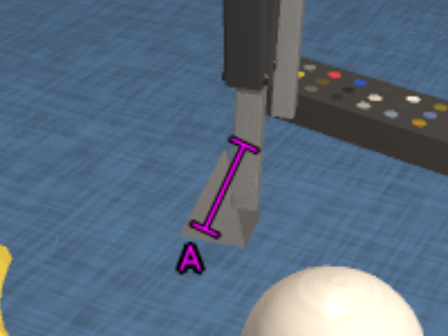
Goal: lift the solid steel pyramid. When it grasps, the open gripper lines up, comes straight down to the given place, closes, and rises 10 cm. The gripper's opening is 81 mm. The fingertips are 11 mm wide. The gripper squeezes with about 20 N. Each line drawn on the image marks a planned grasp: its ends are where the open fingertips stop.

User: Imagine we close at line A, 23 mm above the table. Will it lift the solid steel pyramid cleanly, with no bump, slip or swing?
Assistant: Yes.
